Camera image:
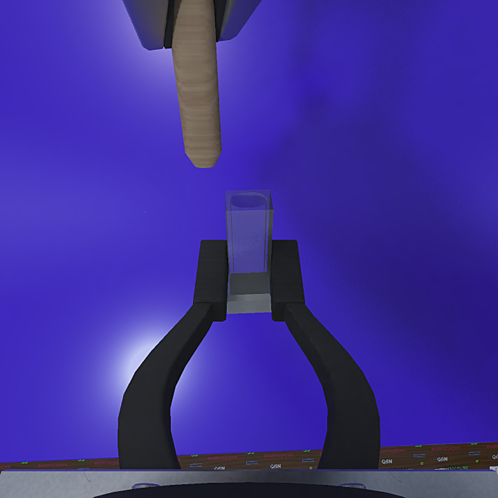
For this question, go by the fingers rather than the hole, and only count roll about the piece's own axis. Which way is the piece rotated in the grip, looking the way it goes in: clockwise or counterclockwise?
clockwise
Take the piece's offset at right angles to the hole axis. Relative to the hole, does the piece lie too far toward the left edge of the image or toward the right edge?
It lies too far toward the left edge.
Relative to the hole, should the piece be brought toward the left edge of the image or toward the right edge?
It should be brought toward the right edge.
